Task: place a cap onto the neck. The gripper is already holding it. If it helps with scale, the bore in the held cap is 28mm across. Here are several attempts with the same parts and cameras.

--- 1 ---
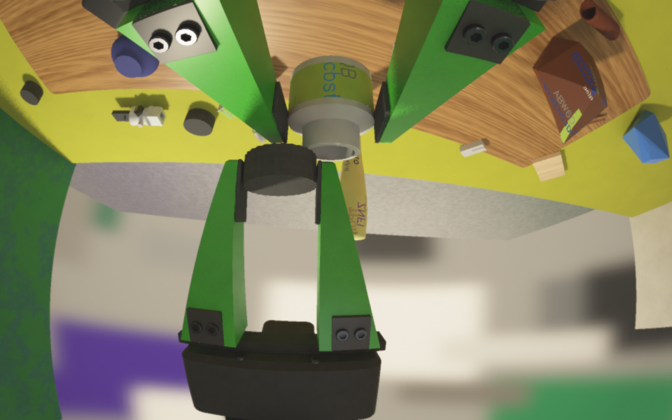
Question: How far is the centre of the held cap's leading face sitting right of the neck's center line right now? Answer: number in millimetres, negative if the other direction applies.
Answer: -23
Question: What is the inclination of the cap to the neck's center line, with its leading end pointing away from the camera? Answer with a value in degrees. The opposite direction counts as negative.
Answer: 6.0
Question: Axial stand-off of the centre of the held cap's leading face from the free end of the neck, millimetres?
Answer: 2 mm

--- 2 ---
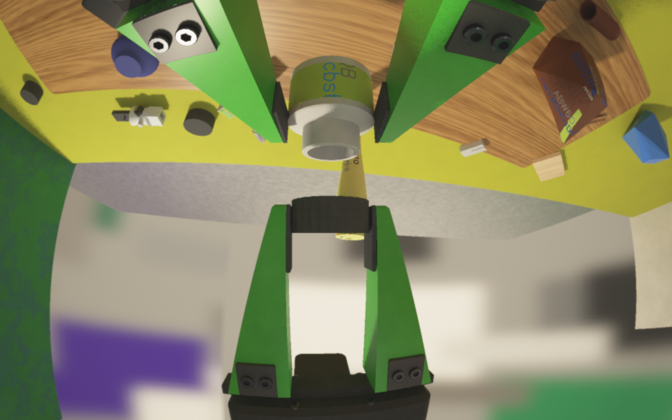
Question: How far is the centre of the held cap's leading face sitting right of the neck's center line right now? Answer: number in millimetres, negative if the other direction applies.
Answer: 0
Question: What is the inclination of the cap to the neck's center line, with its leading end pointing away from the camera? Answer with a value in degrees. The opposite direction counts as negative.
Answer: 0.0
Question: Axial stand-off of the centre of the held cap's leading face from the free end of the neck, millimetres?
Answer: 23 mm

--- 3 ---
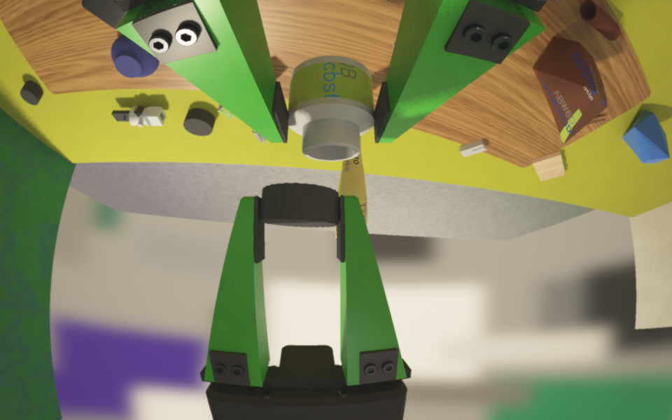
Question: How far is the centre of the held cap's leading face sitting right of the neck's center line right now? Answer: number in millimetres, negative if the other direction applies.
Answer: -14
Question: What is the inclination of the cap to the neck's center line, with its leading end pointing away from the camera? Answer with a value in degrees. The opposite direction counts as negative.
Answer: 3.2
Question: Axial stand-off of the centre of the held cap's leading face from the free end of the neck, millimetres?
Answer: 19 mm

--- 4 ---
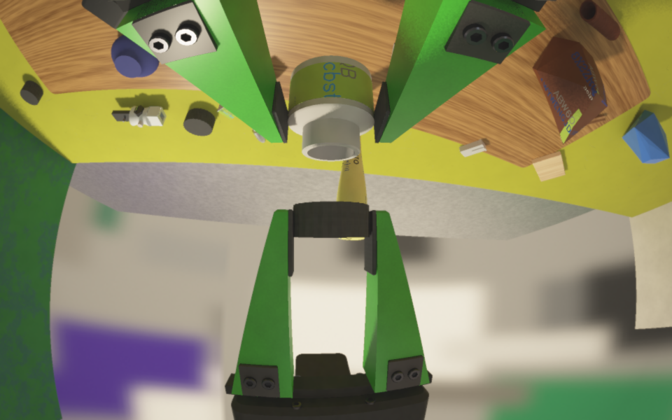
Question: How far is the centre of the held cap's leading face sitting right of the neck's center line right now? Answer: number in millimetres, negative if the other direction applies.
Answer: 0
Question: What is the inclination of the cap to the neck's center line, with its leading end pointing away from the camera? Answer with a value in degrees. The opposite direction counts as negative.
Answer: 0.0
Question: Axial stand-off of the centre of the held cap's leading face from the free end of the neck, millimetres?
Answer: 24 mm

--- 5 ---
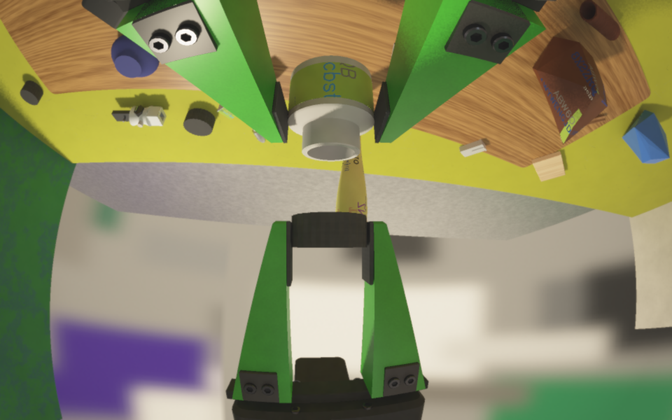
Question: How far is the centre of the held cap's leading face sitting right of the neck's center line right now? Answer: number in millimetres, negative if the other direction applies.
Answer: -1
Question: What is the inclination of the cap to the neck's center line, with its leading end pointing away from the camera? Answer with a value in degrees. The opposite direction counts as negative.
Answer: 2.9
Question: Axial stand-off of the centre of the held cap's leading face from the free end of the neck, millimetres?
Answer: 29 mm

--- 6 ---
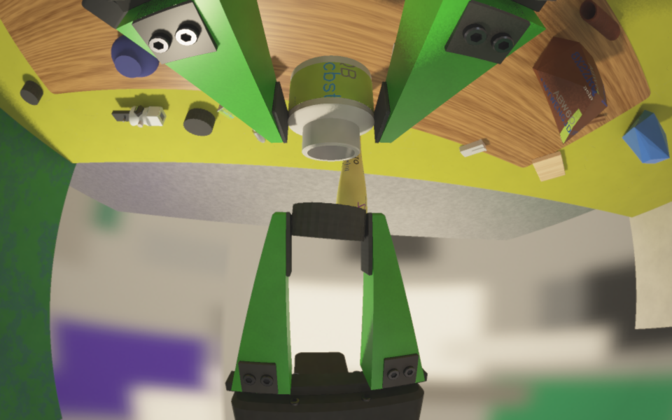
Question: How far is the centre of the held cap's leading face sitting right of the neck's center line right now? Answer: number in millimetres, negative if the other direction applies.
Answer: -1
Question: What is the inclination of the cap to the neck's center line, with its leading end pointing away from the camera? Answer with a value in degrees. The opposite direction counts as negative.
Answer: 1.7
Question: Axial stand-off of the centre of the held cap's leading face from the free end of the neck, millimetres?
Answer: 25 mm

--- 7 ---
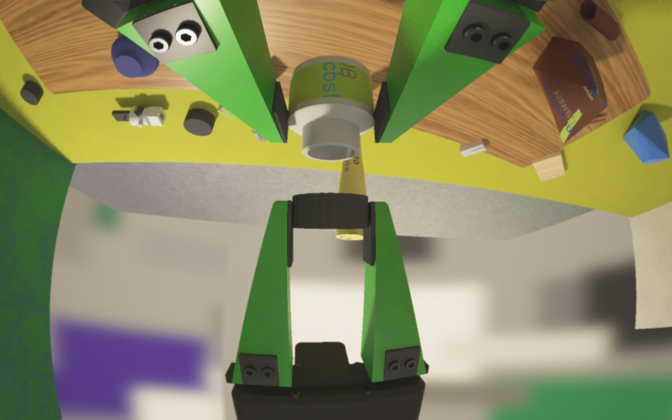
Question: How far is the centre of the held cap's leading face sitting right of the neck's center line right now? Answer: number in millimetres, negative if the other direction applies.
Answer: 0
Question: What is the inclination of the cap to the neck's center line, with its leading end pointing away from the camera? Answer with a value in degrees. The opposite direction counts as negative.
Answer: -2.9
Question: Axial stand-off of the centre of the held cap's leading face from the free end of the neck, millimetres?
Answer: 20 mm

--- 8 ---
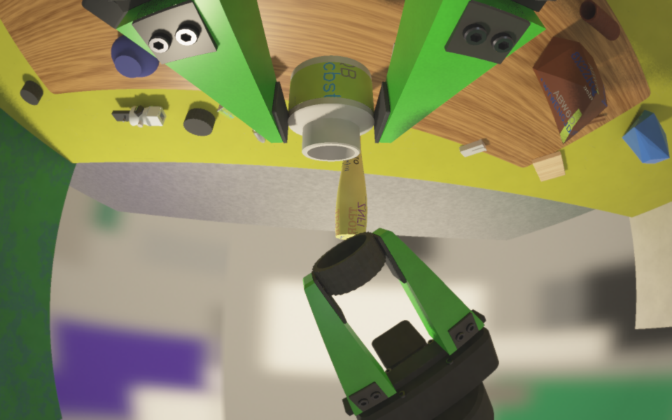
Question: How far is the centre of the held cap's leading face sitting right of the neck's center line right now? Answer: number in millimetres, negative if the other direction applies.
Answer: 5
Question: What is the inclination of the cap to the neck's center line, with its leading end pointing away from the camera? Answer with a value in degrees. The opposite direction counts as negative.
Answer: -12.9
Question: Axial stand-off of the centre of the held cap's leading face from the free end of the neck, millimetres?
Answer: 45 mm
